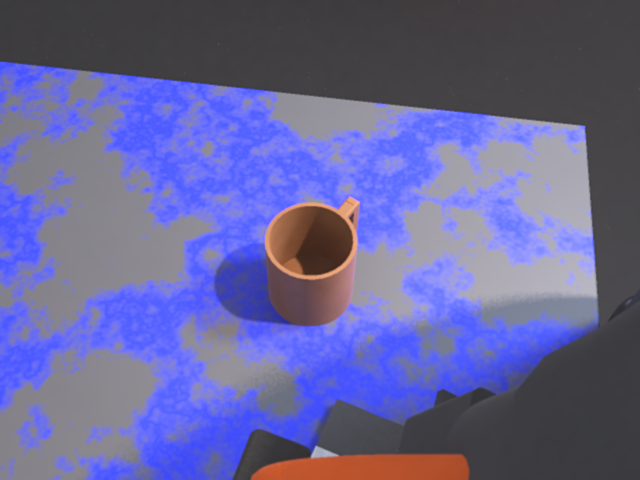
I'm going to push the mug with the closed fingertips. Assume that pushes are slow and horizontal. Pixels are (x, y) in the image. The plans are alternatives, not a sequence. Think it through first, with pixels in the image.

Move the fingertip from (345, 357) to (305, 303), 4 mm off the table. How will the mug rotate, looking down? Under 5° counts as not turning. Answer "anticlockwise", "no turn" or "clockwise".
Center of mass: (314, 264)
Looking along the push, its line passes 20 mm left of the center of mass.
Pushing on the left turns it clockwise.
Answer: clockwise

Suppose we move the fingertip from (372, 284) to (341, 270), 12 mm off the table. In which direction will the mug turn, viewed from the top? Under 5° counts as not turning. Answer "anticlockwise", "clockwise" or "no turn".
Center of mass: (314, 264)
Looking along the push, its line passes 20 mm right of the center of mass.
Pushing on the right turns it counterclockwise.
Answer: anticlockwise

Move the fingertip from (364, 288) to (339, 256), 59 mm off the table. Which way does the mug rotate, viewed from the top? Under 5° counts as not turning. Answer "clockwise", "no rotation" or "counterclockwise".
Center of mass: (314, 264)
Looking along the push, its line passes 15 mm right of the center of mass.
Pushing on the right turns it counterclockwise.
Answer: counterclockwise

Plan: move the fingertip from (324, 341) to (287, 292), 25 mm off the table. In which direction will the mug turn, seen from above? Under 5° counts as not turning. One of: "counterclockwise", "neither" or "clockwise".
Center of mass: (314, 264)
Looking along the push, its line passes 33 mm left of the center of mass.
Pushing on the left turns it clockwise.
Answer: clockwise

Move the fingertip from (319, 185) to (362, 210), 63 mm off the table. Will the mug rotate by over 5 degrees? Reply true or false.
Center of mass: (314, 264)
Looking along the push, its line passes 59 mm left of the center of mass.
Pushing on the left turns it clockwise.
Answer: true
